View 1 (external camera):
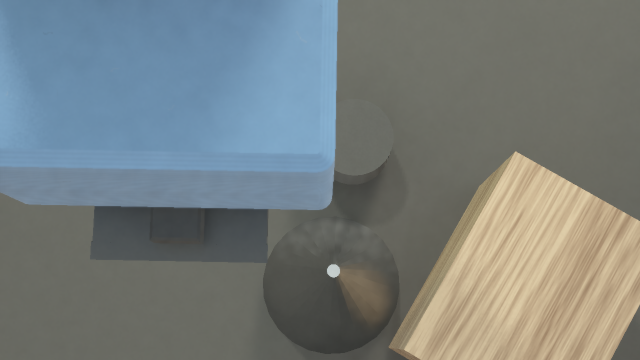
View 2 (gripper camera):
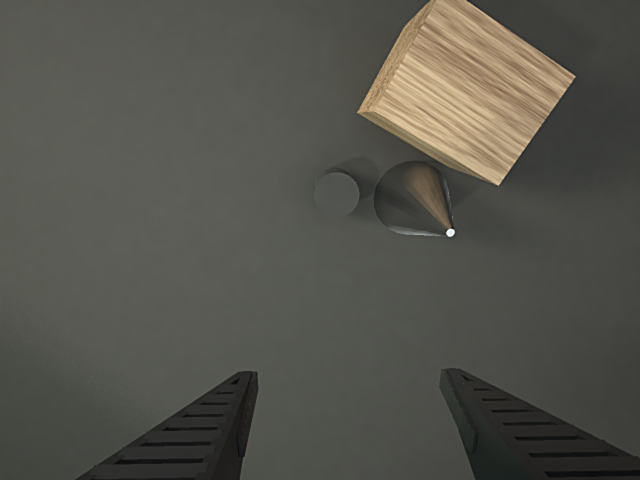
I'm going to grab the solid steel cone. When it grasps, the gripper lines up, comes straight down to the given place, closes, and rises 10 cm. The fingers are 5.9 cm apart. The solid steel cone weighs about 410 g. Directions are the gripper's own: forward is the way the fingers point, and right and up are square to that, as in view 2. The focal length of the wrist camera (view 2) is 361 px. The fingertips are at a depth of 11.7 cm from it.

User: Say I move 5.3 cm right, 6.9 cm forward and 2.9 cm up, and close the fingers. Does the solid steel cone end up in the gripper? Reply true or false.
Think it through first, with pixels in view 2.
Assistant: Open fingertips: (387, 229) and (510, 227)
Their height above the table: 7.2 cm
Way in: clear.
The fingers overlap it by 0.3 cm from their tips.
Width at the pads: 0.5 cm
Once gripped, the pads press on it about 15° from head-on.
Weight: about 410 g
Center of mass: (419, 205), 0.1 cm horizontally from the middle of where it's gripped
The pads can hold that.
Answer: true
